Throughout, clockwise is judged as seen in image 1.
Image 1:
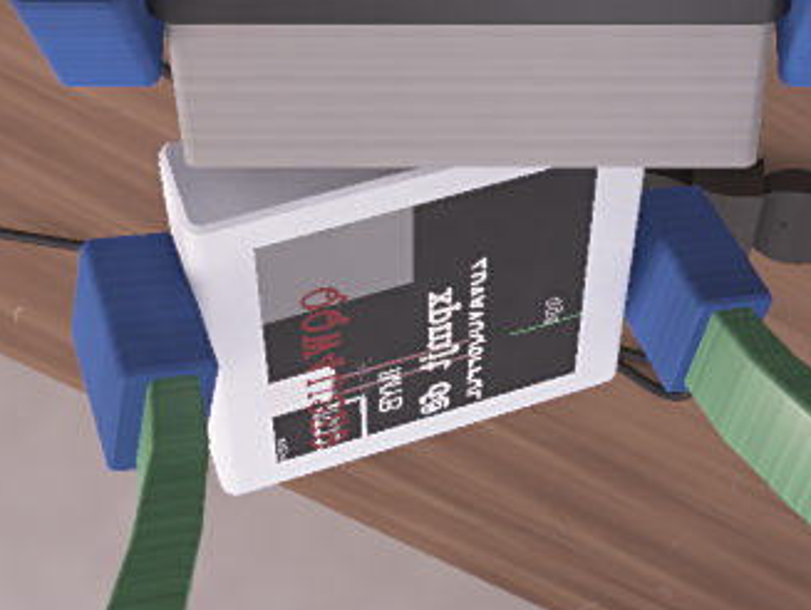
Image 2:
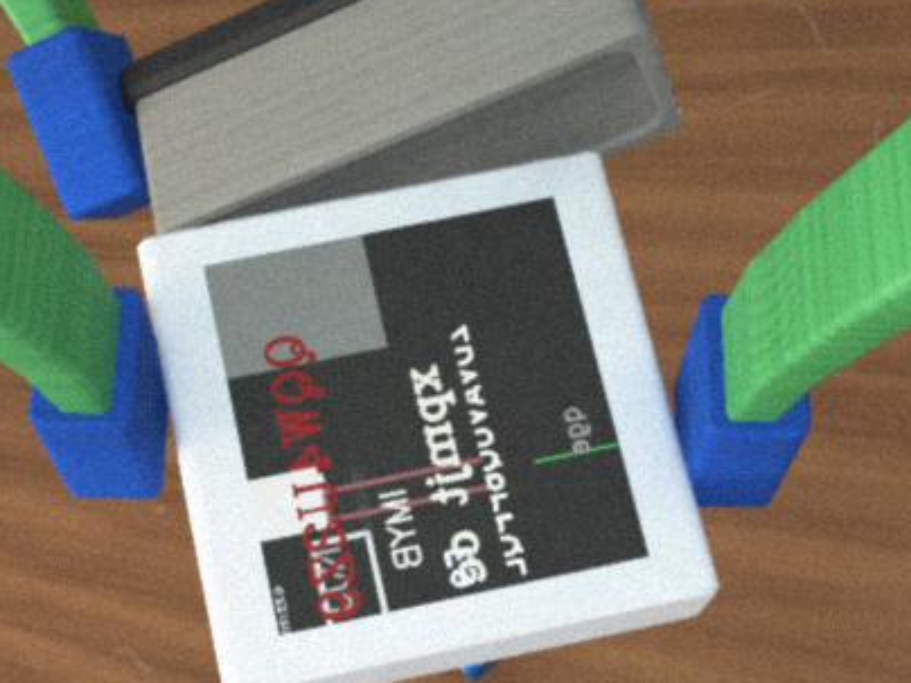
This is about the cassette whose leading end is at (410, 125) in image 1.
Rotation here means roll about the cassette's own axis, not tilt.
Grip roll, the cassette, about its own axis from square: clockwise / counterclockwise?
counterclockwise
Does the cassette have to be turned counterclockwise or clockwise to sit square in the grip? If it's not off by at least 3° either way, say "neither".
neither
